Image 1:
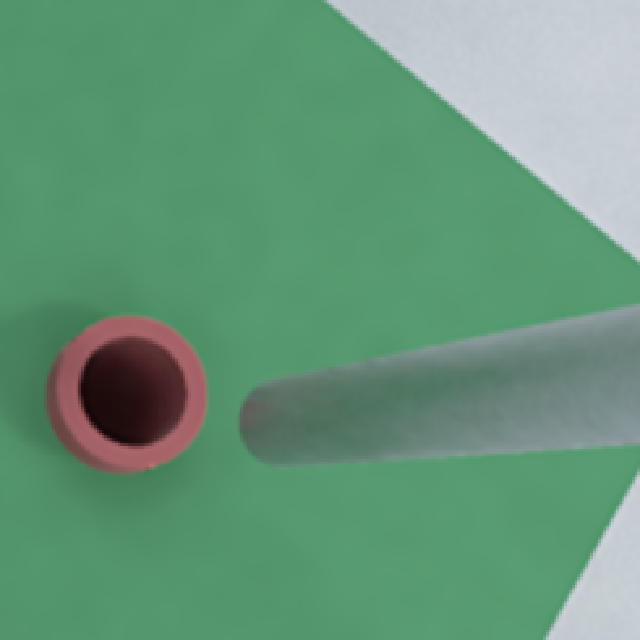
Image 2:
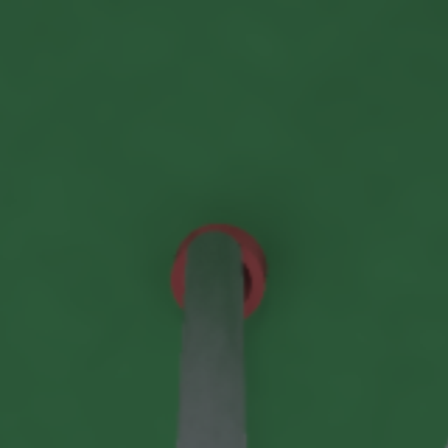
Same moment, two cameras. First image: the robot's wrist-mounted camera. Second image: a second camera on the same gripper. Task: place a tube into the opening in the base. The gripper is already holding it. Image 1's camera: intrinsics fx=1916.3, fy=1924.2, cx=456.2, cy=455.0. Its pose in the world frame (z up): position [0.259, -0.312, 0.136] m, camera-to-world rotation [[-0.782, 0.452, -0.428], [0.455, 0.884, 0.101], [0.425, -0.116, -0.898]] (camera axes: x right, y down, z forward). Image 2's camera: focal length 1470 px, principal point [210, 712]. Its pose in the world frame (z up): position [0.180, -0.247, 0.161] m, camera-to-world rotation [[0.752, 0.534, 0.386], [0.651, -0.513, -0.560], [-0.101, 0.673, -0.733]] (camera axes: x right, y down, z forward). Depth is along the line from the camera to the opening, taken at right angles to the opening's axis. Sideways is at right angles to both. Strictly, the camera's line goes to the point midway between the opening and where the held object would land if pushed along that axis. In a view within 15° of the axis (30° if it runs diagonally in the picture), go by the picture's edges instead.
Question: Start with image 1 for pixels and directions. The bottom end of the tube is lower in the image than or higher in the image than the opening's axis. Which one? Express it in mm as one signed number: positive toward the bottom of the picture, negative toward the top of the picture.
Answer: +5.9
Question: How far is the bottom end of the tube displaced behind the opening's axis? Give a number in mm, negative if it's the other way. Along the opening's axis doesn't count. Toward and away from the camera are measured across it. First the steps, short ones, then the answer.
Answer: Image 1: tip at [281, 423], opening at [133, 391]
Image 2: tip at [214, 258], opening at [217, 282]
Let g be the gap along the axis, d the offset away from image 1's camera, and s the offset downward in image 1
s ≈ 5.9 mm
In image 1 it looks 7.3 mm out along the axis: 0.31 g + 0.95 d - 0.07 s = 7.3
In image 2 it looks -2.3 mm out along the axis: 0.45 g - 0.49 d - 0.75 s = -2.3
Solving: g = 10.0 mm, d = 4.9 mm
Final answer: +4.9
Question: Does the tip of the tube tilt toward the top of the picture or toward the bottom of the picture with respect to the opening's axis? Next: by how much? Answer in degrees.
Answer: 4° up
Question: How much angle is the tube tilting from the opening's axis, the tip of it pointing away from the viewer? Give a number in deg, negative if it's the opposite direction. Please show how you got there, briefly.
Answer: Tip at [281, 423]
30 mm back along its center line: [472, 397]
If it were straight, that would be at [484, 344]
The difference has a component of 31.8 px toward the viewer
At about 17.65 px/mm, that's 31.8 / 17.65 = 1.8 mm
Its tail end leans asin(1.8 / 30) = 3° that way, so its tip points away from the viewer
Final answer: +3
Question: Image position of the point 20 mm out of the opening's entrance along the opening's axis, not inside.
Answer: [227, 341]
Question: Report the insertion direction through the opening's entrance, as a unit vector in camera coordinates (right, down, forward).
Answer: [-0.42, 0.12, 0.90]
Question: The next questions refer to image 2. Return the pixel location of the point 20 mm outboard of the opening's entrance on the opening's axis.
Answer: [198, 374]
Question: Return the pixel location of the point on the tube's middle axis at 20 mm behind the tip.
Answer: [212, 354]
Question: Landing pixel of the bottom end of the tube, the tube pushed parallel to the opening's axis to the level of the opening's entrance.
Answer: [223, 216]
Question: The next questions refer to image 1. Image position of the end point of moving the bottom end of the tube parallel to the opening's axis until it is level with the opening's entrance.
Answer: [231, 442]
